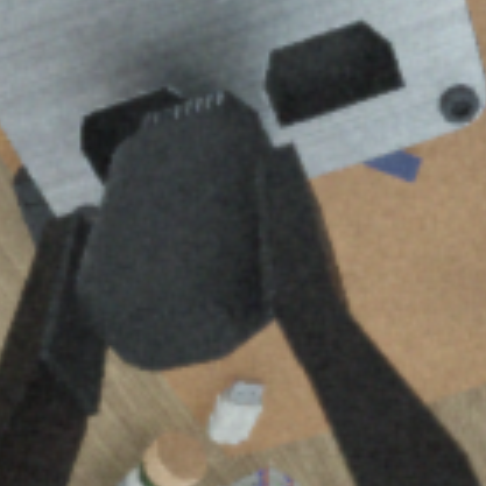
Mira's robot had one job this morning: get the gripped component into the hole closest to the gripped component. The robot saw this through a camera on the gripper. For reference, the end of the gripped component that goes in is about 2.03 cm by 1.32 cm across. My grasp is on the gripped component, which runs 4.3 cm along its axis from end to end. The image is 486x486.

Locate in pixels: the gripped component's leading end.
(200, 135)
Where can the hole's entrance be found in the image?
(141, 135)
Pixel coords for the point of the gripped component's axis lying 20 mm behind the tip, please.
(189, 214)
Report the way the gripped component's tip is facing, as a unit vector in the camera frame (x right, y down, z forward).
[0.06, -0.46, 0.89]
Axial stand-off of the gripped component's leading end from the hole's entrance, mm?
0.6 mm
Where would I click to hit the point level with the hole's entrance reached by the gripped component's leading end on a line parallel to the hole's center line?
(200, 133)
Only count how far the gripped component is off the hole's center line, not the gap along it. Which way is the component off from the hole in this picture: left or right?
right
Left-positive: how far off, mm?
-9.4 mm
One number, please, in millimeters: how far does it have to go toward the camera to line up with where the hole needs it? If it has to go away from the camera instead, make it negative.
-1.7 mm
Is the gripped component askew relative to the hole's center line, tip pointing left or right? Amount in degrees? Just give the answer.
3° right
